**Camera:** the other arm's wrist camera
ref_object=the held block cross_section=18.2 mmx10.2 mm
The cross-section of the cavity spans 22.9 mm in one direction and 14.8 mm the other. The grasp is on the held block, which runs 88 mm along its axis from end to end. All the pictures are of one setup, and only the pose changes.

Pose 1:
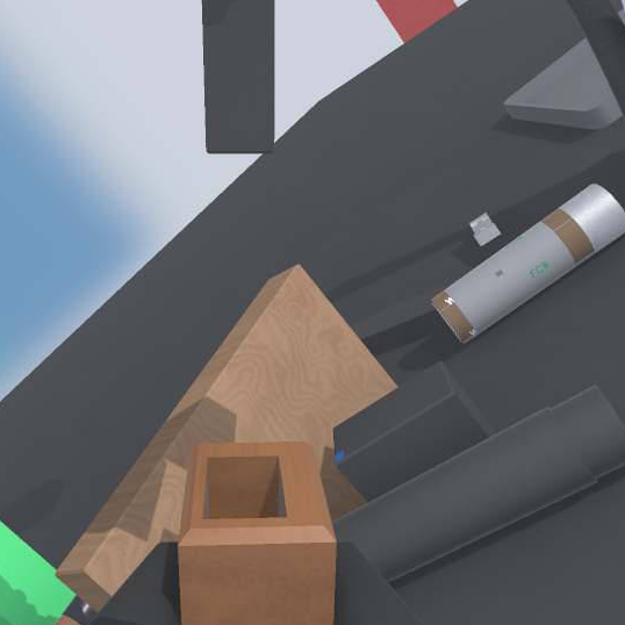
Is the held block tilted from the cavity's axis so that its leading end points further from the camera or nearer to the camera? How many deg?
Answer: 0°

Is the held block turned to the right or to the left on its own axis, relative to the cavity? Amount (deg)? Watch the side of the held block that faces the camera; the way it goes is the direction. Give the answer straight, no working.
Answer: 0°

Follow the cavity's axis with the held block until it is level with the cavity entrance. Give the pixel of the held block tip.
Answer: [244, 484]

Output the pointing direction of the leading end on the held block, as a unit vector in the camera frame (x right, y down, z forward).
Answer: [0.01, 0.95, 0.32]

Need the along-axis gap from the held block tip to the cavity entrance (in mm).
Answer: 61.3 mm

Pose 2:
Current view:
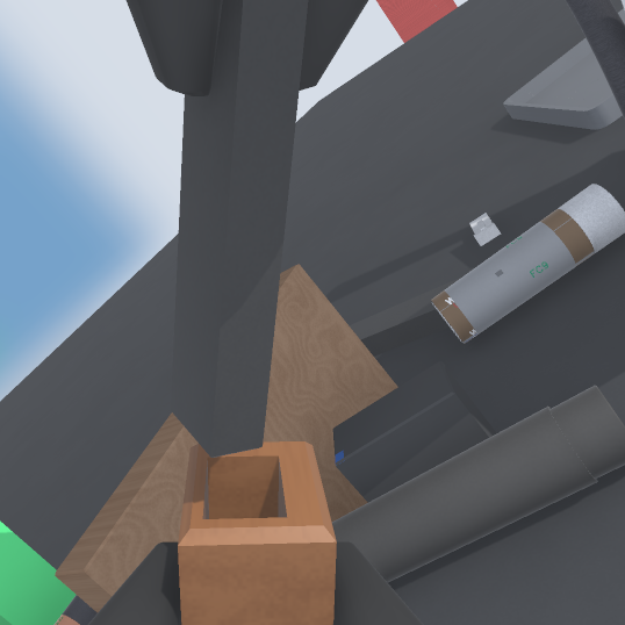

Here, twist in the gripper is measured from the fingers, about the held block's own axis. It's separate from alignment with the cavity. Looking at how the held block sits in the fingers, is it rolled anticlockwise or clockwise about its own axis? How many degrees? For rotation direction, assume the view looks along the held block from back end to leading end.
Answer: clockwise, 1°

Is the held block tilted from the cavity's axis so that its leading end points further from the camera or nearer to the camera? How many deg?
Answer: further, 3°

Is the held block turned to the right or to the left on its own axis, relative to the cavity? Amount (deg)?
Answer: right, 27°

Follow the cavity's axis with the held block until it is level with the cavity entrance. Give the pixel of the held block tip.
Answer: [216, 484]

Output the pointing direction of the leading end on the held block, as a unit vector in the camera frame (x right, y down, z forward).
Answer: [-0.09, 0.93, 0.37]

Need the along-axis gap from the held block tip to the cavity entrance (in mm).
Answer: 11.5 mm

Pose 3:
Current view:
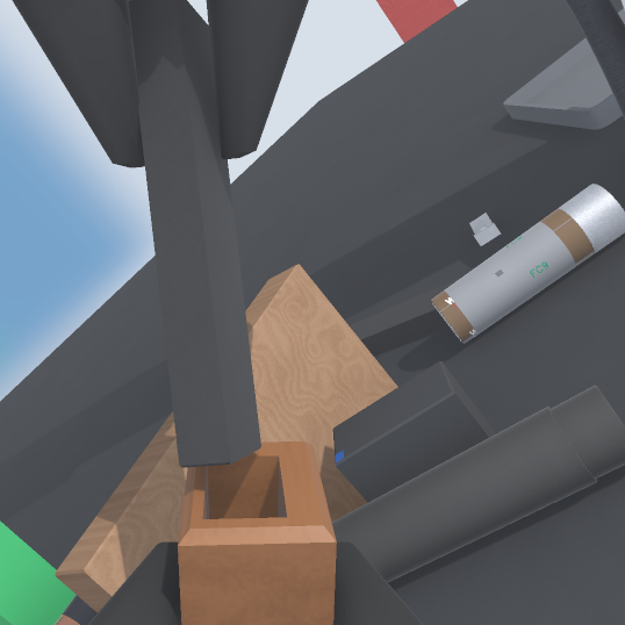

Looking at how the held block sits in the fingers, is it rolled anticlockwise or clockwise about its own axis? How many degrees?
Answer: clockwise, 23°

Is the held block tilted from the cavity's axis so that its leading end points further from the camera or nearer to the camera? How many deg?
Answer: nearer, 20°

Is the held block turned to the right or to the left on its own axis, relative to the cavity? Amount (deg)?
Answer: left, 19°

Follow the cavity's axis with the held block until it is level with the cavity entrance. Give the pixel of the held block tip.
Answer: [223, 474]

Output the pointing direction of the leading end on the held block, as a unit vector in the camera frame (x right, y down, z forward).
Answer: [0.12, 0.99, -0.03]

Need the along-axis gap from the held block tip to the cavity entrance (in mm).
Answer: 3.7 mm

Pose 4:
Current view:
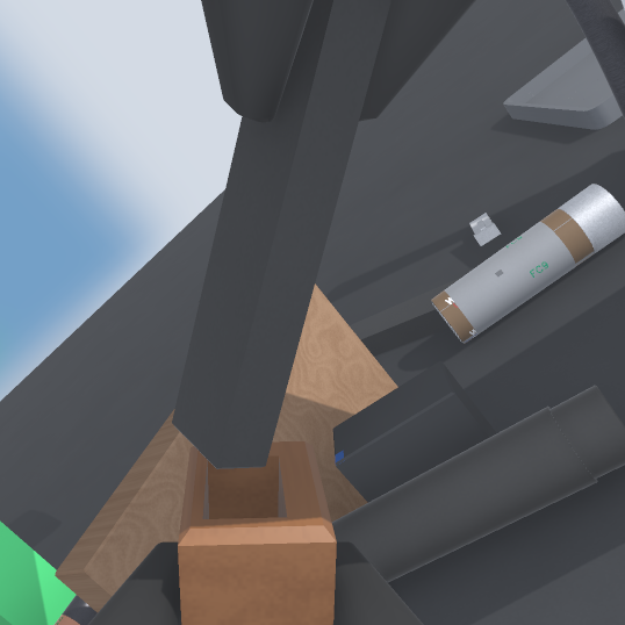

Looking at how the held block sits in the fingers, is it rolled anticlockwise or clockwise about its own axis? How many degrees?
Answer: 0°

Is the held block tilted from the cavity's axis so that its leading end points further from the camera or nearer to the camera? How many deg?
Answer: nearer, 4°

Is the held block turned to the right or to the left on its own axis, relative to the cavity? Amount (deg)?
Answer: right, 29°

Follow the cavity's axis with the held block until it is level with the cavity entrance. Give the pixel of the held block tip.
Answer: [217, 490]

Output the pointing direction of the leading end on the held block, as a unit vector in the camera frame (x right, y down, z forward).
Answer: [-0.24, 0.94, 0.23]

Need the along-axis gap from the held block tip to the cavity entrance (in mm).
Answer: 9.4 mm

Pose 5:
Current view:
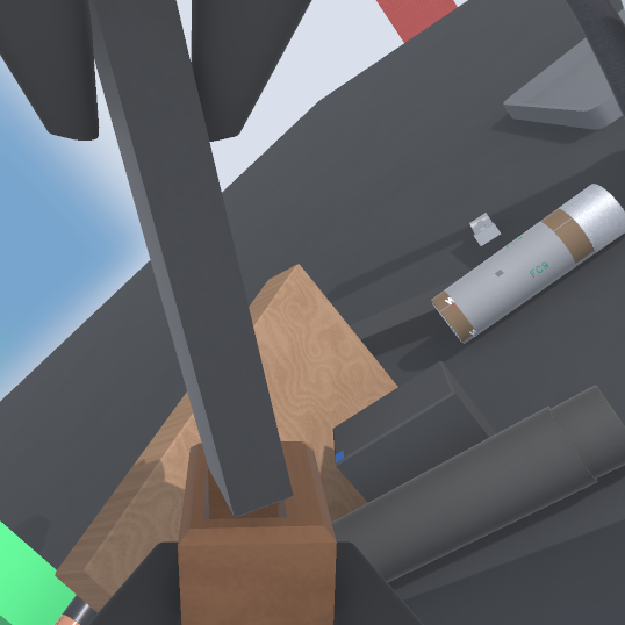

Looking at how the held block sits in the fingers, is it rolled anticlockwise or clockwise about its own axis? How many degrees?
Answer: anticlockwise, 7°

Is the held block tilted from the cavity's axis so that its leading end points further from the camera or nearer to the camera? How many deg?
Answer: 0°

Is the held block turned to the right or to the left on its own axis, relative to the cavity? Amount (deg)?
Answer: right, 15°

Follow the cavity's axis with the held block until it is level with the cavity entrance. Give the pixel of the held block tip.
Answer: [249, 515]

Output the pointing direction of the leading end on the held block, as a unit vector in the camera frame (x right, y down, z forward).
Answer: [0.22, 0.92, 0.32]

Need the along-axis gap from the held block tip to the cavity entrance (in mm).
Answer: 6.3 mm
